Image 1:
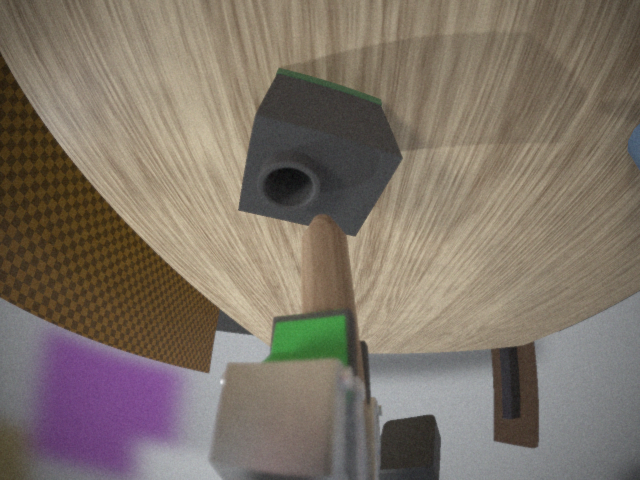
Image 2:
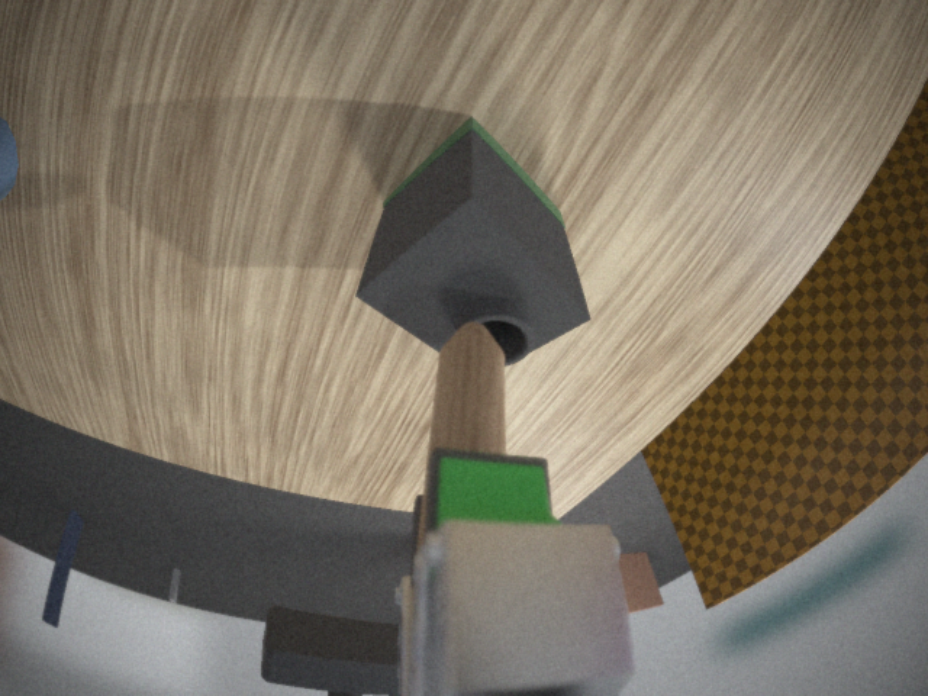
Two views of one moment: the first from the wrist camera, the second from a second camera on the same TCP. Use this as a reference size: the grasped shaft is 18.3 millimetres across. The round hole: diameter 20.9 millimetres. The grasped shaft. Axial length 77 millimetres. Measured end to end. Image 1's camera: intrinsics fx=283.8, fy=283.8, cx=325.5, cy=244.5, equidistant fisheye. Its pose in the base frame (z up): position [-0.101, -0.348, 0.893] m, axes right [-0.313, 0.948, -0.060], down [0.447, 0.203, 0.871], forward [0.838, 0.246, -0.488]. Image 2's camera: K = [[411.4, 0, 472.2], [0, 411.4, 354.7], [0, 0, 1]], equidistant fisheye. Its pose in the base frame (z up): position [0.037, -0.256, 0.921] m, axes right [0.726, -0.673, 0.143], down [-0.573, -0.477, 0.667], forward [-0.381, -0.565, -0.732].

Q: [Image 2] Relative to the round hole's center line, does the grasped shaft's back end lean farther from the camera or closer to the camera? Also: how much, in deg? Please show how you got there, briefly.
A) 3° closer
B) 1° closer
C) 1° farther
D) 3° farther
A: If it were straight, the grasped shaft would be seen about 47° from end-on
It's seen about 44° from end-on
Its back end leans 47 - 44 = 3° closer to the camera, so its tip points farther from the camera
So: A
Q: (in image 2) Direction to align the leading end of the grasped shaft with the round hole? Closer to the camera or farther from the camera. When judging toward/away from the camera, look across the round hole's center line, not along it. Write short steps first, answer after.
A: Image 2: tip at (473, 332), round hole at (495, 343)
Image 1: tip at (322, 220), round hole at (288, 188)
Let g be the gap along the axis, d the offset away from image 2's camera, and s the offset to the right in image 2
s ≈ -6.9 mm
In image 2 it looks -3.7 mm out along the axis: 0.75 g + 0.66 d + 0.02 s = -3.7
In image 1 it looks 11.2 mm out along the axis: 0.63 g - 0.57 d + 0.53 s = 11.2
Solving: g = 9.2 mm, d = -15.9 mm
So: Farther
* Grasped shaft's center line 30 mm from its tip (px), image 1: (326, 282)
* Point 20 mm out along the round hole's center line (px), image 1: (283, 222)
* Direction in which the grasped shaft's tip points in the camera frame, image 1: [-0.06, -0.78, 0.62]
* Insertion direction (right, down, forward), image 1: [0.00, -0.77, 0.64]
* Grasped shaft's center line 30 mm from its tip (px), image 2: (468, 415)
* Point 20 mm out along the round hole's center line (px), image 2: (497, 391)
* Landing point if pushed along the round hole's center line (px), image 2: (473, 310)
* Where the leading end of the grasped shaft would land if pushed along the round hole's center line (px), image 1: (322, 206)
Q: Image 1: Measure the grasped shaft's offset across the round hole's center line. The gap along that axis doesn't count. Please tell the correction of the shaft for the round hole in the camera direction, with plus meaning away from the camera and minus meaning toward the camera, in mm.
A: -8.5 mm
